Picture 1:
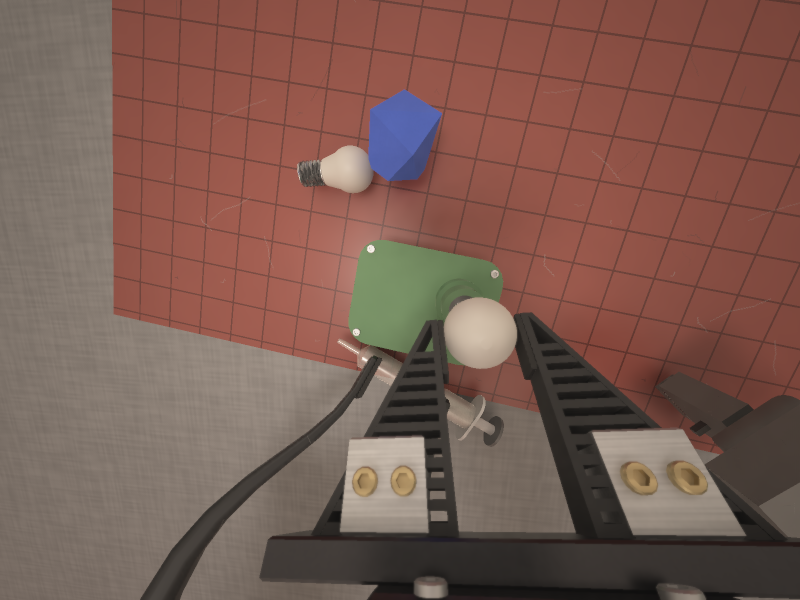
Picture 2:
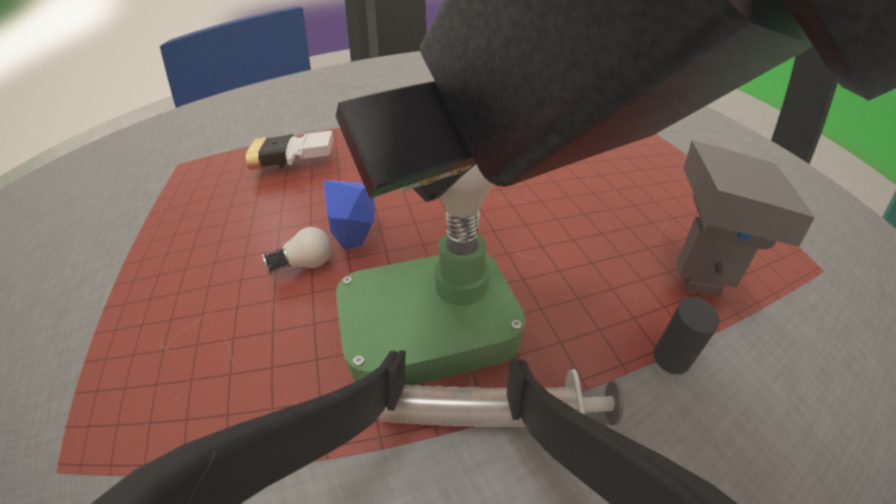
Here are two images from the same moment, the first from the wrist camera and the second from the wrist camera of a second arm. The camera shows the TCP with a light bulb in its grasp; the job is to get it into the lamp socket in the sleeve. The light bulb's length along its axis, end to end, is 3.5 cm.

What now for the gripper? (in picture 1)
It's lined up and straight, so slide it straight in.
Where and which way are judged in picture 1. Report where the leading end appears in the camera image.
(466, 313)
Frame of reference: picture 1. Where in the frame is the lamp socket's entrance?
(464, 310)
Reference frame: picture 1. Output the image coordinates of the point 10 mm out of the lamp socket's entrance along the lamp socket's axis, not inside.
(468, 316)
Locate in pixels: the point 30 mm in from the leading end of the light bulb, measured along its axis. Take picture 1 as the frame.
(482, 337)
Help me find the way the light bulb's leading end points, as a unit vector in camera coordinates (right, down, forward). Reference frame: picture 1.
[0.10, -0.17, 0.98]
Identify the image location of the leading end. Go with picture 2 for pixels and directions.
(462, 233)
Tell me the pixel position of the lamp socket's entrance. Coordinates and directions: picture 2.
(462, 244)
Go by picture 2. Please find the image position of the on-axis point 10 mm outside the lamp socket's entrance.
(462, 223)
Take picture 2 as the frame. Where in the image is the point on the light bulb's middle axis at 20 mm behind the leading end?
(463, 187)
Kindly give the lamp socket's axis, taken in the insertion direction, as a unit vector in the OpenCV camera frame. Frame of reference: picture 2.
[0.01, 0.76, 0.65]
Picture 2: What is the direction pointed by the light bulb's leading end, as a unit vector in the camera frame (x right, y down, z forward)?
[0.01, 0.76, 0.65]
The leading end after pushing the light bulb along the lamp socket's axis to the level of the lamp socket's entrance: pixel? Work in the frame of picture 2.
(462, 244)
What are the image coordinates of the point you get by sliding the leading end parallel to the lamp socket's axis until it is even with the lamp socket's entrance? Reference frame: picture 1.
(464, 310)
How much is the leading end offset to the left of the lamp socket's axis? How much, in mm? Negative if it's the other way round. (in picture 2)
0
